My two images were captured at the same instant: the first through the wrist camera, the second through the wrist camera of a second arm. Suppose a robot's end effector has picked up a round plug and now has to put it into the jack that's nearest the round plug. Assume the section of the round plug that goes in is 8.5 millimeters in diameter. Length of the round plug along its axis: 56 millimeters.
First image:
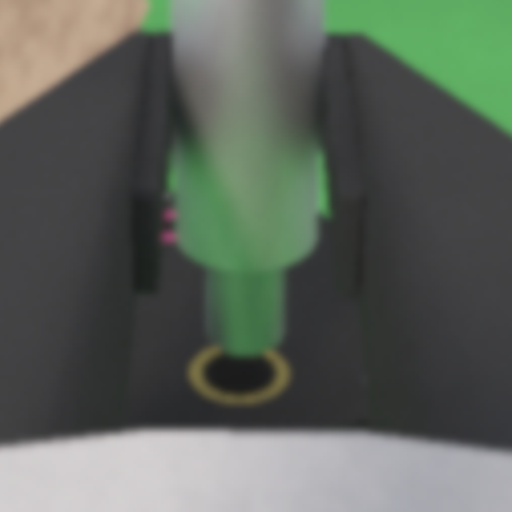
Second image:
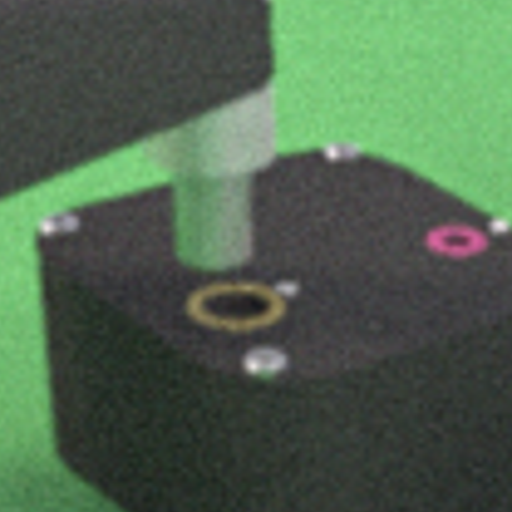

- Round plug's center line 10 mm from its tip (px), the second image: (210, 182)
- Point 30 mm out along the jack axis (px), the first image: (241, 139)
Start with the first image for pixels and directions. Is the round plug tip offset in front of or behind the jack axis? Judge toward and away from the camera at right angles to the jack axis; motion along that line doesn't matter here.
In front
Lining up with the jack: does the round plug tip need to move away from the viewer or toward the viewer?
Away
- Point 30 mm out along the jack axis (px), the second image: (226, 62)
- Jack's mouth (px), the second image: (236, 305)
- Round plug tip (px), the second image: (214, 262)
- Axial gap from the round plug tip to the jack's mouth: 6.3 mm
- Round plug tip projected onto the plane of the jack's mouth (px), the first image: (244, 386)
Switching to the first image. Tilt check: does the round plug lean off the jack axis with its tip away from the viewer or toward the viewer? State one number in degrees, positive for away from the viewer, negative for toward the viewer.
0
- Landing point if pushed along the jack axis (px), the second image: (217, 310)
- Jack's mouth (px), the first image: (239, 372)
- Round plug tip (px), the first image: (244, 340)
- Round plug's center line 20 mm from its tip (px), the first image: (246, 183)
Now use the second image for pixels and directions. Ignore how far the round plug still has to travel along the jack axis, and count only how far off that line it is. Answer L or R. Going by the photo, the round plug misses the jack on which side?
L
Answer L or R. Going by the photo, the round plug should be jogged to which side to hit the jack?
R
